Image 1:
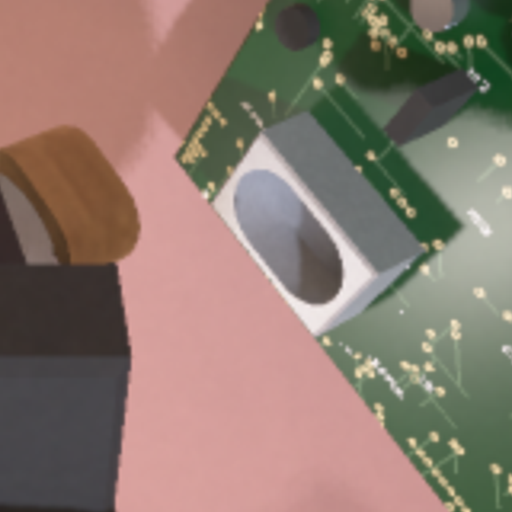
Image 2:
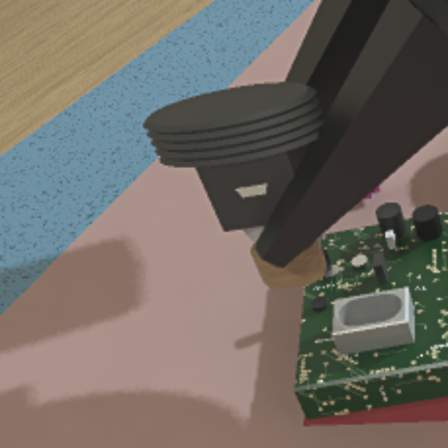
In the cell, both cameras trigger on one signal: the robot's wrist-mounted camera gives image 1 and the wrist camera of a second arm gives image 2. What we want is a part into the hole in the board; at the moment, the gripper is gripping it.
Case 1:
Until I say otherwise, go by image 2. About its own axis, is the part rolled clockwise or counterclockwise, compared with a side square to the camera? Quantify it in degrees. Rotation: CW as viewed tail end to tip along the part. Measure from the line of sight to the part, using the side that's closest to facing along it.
Clockwise, 19°
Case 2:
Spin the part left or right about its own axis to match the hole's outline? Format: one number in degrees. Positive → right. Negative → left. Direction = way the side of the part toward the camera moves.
2
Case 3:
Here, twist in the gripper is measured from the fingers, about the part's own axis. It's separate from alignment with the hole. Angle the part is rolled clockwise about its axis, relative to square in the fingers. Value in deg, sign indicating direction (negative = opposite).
24
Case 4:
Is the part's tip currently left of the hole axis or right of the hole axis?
Left
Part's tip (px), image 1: [95, 189]
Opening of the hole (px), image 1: [286, 237]
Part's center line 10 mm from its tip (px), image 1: [22, 220]
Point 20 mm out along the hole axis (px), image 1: [151, 303]
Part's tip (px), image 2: [295, 274]
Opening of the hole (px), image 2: [369, 309]
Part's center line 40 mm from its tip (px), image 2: [241, 139]
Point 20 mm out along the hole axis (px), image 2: [349, 250]
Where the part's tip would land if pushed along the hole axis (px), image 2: [314, 321]
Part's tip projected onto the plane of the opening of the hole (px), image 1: [204, 143]
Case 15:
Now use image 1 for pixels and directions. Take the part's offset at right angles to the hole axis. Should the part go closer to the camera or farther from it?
Closer
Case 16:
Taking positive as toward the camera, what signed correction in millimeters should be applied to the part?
+6.1 mm
